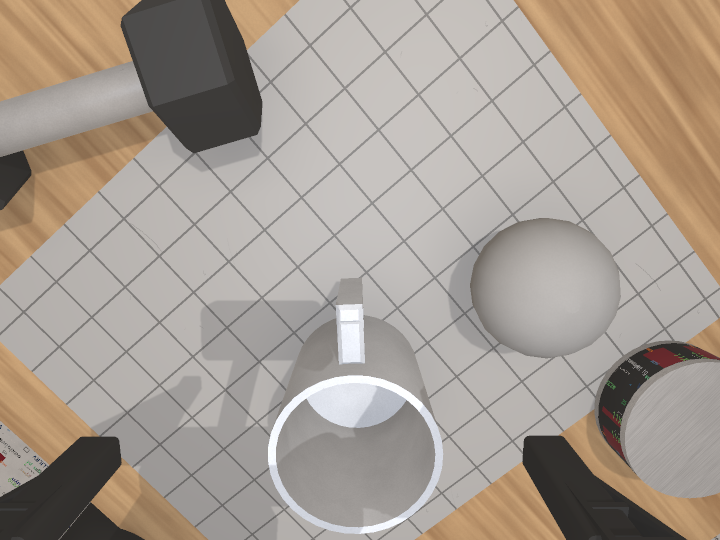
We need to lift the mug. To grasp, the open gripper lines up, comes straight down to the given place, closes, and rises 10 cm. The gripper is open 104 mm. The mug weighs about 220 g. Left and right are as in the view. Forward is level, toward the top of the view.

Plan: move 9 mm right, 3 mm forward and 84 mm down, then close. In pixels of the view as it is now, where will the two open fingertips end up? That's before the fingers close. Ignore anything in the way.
[237, 333] and [476, 333]

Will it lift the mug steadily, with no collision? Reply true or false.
false

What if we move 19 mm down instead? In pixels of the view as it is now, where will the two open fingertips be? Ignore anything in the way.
[152, 415] and [500, 414]

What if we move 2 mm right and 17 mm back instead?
[133, 510] and [523, 509]

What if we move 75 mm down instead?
[212, 347] and [460, 347]
